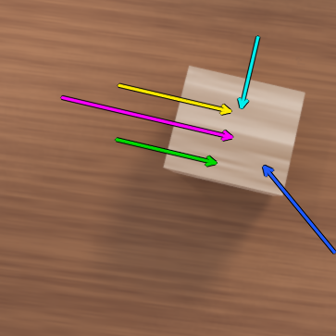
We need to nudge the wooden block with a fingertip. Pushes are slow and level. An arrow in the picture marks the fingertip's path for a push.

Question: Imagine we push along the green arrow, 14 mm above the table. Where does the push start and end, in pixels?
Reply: From [116, 139] to [214, 162]

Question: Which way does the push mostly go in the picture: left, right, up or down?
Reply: right

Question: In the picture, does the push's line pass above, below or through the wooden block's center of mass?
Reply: Below it

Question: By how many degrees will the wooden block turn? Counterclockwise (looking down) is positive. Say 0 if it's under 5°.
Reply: 28
